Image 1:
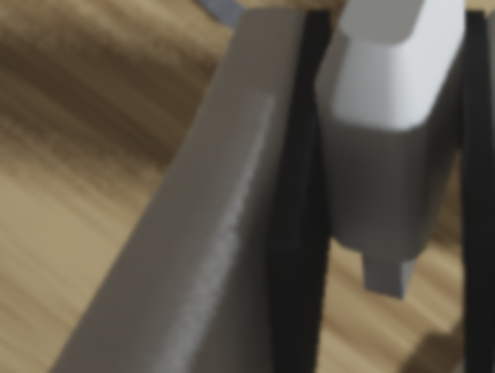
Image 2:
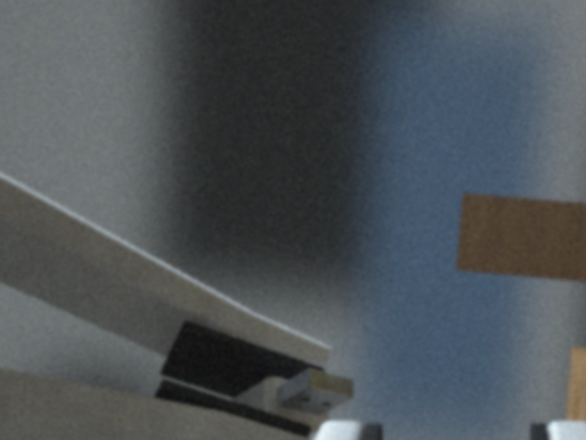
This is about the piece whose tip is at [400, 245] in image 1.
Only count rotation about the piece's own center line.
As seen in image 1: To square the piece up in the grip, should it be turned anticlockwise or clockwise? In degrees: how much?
15.8° anticlockwise
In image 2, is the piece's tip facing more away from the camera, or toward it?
toward
